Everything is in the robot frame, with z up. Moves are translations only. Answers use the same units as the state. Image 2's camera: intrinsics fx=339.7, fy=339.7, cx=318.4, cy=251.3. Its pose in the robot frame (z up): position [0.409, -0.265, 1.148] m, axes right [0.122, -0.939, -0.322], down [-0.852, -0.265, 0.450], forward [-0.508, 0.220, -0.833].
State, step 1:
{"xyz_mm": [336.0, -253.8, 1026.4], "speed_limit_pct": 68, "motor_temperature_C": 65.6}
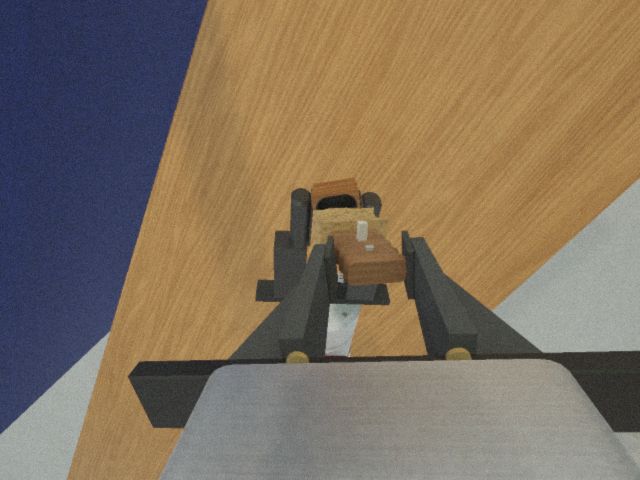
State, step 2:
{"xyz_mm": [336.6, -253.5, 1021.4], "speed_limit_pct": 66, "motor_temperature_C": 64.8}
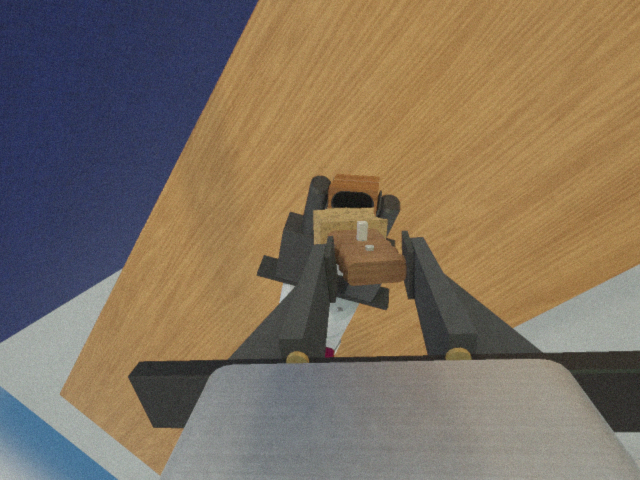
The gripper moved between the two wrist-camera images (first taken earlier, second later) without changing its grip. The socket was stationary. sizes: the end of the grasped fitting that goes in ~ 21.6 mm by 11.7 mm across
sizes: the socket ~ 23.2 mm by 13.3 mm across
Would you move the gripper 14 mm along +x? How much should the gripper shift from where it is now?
[14.0, 0.0, 0.0]
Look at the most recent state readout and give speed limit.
66%
